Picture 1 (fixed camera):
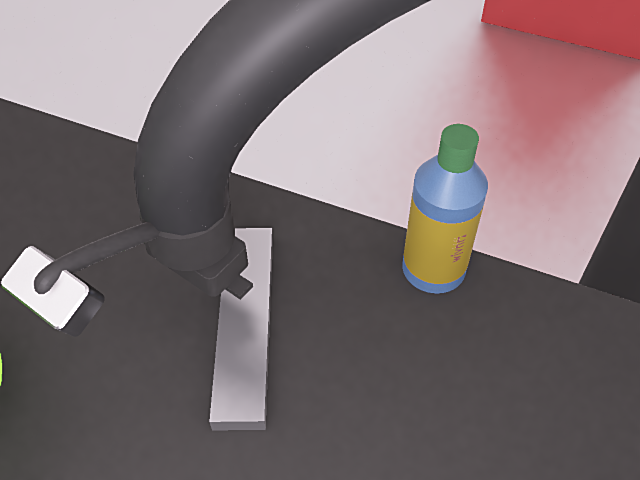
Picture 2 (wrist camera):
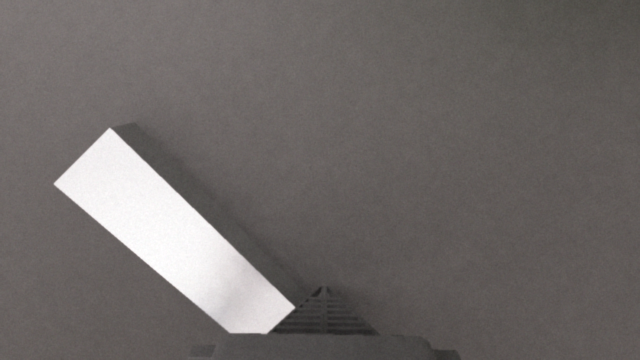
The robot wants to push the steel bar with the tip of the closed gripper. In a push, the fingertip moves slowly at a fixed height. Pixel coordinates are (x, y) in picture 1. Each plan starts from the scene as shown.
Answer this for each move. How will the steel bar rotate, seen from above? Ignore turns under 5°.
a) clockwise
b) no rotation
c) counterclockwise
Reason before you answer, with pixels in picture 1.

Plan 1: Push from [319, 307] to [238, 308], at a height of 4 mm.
Center of mass: [244, 320]
Looking along the push, its line passes 15 mm right of the center of mass.
Pushing on the right turns it counterclockwise.
Answer: c

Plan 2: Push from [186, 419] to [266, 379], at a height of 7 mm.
Center of mass: [244, 320]
Looking along the push, its line passes 59 mm right of the center of mass.
Pushing on the right turns it counterclockwise.
Answer: c

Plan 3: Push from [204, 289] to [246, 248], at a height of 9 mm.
Center of mass: [244, 320]
Looking along the push, its line passes 50 mm left of the center of mass.
Pushing on the left turns it clockwise.
Answer: a

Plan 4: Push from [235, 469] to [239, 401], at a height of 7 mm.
Center of mass: [244, 320]
The line of the push goes through the center of mass.
That leaves almost no lever to turn it.
Answer: b

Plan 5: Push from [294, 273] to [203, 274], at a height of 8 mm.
Center of mass: [244, 320]
Looking along the push, its line passes 50 mm right of the center of mass.
Pushing on the right turns it counterclockwise.
Answer: c

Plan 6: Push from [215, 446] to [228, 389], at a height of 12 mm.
Center of mass: [244, 320]
Looking along the push, its line passes 1 mm left of the center of mass.
That leaves almost no lever to turn it.
Answer: b
